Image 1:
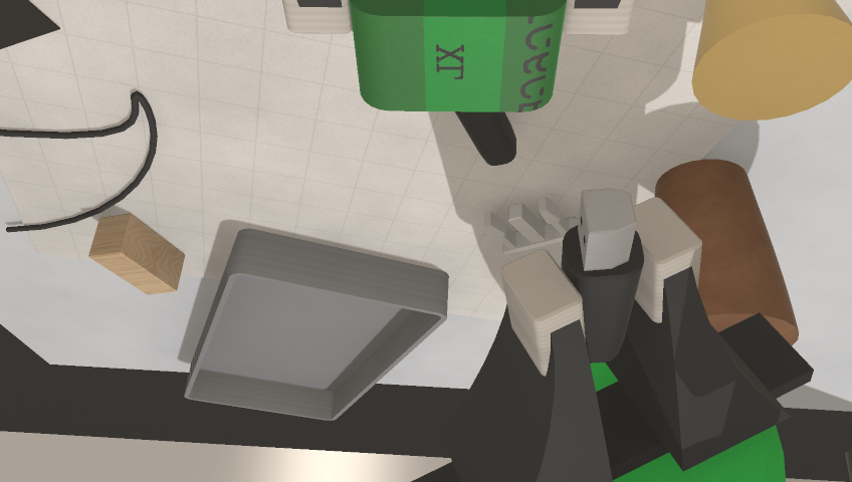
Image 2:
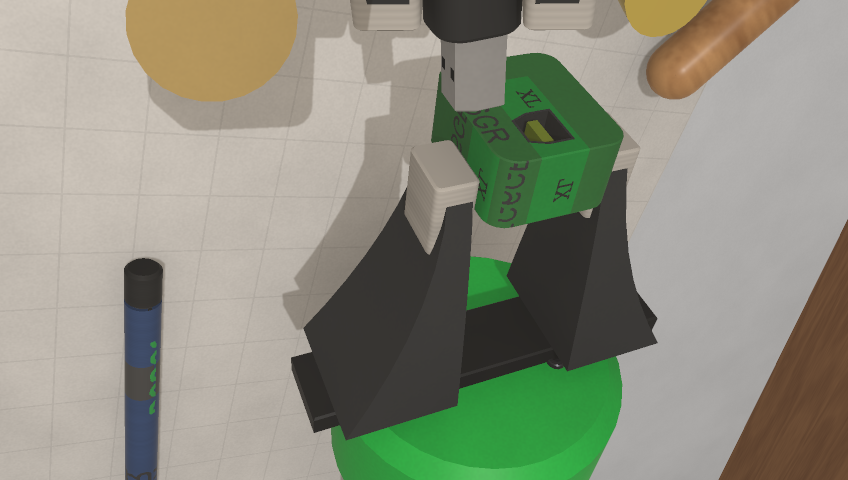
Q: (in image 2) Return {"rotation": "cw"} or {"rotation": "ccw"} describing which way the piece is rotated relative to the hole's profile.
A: {"rotation": "cw"}

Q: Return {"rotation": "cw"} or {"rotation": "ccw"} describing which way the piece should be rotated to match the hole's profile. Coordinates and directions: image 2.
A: {"rotation": "ccw"}

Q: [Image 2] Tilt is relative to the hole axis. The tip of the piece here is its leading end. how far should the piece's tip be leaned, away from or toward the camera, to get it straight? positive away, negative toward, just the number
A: +2°

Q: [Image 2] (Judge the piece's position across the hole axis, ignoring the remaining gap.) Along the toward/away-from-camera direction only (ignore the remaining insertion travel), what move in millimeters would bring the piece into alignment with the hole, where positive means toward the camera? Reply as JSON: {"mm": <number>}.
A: {"mm": -20.9}

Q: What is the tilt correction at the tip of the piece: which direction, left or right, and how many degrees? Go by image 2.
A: Left, 7°

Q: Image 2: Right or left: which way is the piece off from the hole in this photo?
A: It's off to the left.

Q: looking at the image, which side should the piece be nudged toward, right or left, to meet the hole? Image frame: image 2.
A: right

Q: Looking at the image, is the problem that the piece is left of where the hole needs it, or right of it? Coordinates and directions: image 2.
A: It's left of it.
